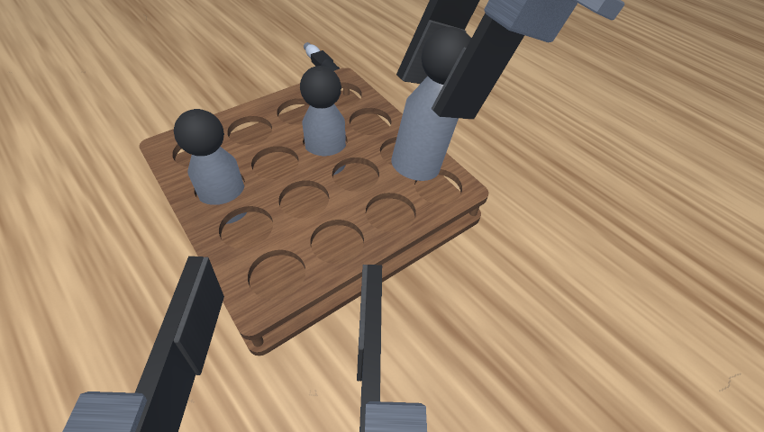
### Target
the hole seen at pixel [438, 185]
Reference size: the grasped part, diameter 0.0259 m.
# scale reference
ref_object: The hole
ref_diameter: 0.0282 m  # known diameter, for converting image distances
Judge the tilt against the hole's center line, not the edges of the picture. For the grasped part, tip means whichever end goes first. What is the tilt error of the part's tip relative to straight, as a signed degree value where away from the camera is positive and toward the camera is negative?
-9°

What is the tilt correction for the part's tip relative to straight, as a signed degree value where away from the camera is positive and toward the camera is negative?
+9°

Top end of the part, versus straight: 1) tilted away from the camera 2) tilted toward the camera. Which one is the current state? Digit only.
1

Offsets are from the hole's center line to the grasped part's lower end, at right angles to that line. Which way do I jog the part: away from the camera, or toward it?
away

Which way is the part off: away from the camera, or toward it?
toward

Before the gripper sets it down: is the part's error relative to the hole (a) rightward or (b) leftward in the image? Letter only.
b

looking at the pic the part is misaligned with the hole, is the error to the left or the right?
to the left

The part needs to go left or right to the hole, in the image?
Right

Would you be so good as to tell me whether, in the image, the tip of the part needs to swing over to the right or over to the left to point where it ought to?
It needs to swing 7° over to the right.

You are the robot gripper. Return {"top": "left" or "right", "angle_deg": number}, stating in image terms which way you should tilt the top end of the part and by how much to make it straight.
{"top": "left", "angle_deg": 7}

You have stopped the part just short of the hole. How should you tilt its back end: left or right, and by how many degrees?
Left, 7°
